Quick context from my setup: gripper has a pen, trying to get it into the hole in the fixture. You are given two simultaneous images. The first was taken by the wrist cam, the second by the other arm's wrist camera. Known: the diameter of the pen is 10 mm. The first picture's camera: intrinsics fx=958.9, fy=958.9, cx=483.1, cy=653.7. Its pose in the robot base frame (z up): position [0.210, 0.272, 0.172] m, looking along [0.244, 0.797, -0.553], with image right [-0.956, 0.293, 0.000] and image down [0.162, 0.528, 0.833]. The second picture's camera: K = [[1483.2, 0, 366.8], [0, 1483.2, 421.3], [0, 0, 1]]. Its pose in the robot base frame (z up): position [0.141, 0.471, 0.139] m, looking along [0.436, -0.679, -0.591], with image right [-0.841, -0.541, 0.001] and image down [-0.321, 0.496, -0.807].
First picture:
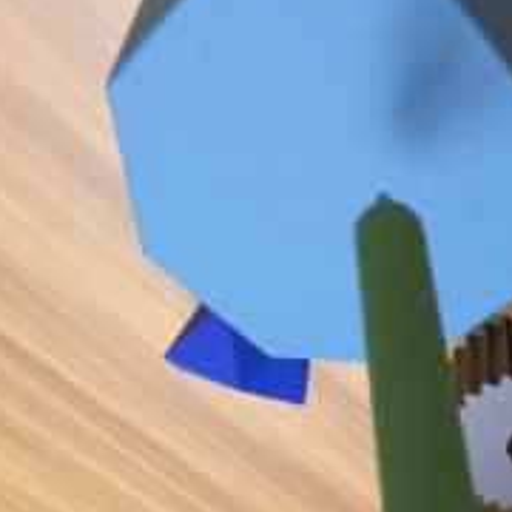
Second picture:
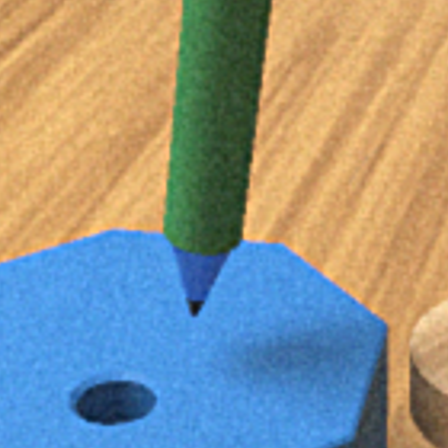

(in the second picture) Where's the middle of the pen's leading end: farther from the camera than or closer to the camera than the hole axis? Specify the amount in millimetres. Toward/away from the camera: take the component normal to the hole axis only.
Farther, 6.2 mm
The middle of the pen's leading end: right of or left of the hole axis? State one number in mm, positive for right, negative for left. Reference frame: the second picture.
11.1
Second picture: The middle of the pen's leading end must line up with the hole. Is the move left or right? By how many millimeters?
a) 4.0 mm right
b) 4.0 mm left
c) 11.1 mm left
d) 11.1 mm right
c
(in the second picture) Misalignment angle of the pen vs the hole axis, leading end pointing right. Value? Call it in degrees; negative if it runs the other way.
-9
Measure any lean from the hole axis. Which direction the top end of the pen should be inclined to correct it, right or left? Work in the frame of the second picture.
It should be inclined to the left.
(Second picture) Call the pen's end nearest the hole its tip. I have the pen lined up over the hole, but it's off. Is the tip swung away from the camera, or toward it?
Away from the camera.
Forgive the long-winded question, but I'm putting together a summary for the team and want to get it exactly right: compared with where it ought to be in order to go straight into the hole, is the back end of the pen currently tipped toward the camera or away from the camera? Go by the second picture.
Toward
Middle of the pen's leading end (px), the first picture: [383, 194]
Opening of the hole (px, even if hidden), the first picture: [390, 241]
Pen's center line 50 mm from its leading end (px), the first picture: [413, 398]
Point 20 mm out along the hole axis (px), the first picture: [383, 319]
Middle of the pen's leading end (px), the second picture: [194, 314]
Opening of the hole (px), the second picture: [115, 397]
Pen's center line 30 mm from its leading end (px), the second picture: [216, 106]
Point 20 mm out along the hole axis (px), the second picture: [99, 262]
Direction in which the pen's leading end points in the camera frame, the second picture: [-0.16, 0.77, 0.62]
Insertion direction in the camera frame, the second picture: [0.00, 0.81, 0.59]
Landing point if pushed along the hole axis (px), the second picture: [198, 363]
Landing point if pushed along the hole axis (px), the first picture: [386, 166]
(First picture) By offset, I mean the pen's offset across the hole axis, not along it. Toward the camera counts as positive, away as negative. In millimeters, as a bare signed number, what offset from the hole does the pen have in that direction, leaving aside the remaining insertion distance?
12.6
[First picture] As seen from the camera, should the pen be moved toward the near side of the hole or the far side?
far
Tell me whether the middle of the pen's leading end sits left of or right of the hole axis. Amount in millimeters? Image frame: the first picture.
Left, 1.9 mm
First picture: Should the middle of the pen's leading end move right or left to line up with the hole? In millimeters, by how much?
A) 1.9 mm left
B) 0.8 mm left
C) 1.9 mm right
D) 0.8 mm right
C
